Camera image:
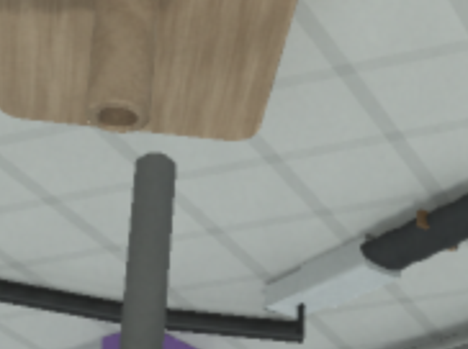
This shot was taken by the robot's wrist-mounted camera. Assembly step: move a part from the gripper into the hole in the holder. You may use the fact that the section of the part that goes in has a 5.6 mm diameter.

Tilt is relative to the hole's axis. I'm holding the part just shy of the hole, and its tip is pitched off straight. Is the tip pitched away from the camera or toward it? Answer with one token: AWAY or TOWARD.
AWAY
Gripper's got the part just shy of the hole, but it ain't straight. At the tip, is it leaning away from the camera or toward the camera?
Away
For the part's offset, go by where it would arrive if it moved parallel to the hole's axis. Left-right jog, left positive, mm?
6 mm
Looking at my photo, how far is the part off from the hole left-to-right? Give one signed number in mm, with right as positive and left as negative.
+6 mm
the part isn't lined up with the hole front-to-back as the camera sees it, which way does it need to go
back, away from the camera
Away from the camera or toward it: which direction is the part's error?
Toward the camera.
